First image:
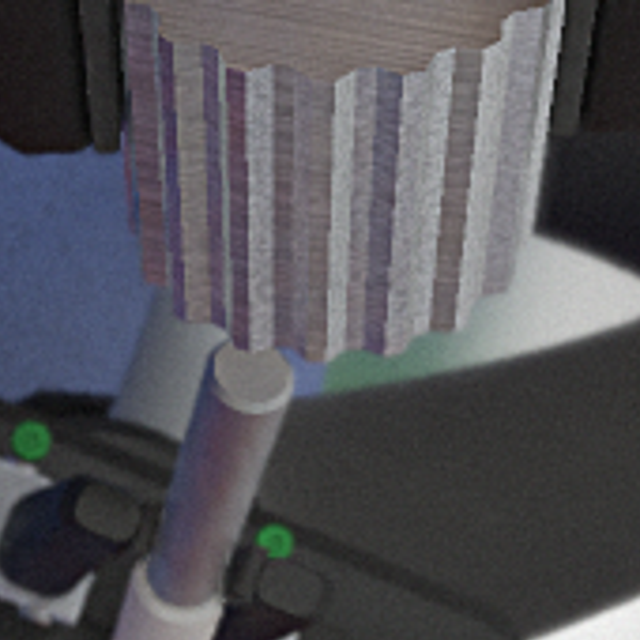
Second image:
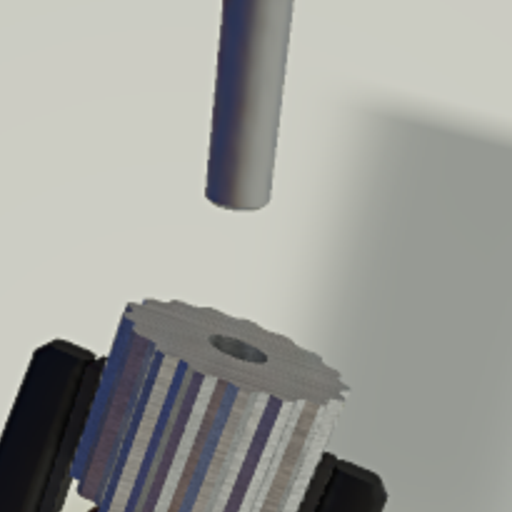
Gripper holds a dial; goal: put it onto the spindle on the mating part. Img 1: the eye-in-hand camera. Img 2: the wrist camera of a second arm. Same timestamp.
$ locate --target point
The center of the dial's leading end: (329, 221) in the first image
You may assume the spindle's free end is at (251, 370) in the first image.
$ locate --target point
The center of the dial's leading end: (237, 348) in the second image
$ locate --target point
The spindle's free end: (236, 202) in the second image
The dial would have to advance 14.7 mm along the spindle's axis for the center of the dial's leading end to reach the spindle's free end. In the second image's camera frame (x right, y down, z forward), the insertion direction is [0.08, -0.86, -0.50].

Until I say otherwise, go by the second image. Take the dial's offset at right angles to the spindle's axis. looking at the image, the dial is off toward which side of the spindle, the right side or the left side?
the right side
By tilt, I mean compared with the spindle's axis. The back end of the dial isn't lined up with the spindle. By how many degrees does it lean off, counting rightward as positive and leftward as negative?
-14°
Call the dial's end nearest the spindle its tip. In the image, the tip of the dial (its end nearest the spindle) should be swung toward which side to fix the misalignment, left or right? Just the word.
left
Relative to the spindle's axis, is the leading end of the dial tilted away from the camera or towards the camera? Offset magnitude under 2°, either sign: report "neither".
Away
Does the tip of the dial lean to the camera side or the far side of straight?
It leans to the far side, by 7°.
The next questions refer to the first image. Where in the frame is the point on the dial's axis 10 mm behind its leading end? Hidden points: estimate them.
(334, 71)
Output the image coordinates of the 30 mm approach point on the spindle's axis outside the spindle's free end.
(370, 14)
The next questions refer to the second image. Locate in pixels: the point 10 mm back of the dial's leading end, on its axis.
(203, 436)
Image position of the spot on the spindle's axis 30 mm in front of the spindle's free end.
(207, 477)
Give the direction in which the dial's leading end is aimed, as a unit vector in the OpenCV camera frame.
[0.33, -0.86, -0.39]
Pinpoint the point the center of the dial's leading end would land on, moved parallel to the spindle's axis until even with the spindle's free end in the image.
(253, 205)
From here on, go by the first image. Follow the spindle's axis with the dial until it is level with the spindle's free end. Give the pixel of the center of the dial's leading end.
(275, 372)
